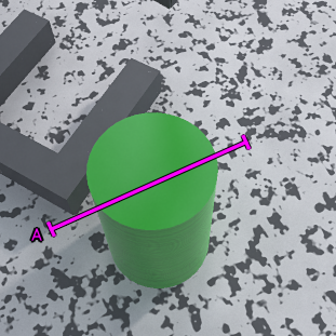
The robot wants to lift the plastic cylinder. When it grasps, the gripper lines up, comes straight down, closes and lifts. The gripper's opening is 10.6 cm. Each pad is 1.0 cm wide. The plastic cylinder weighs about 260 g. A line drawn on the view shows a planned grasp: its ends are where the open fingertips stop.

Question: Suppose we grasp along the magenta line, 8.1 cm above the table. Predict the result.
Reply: It's held firmly, and lifts cleanly.
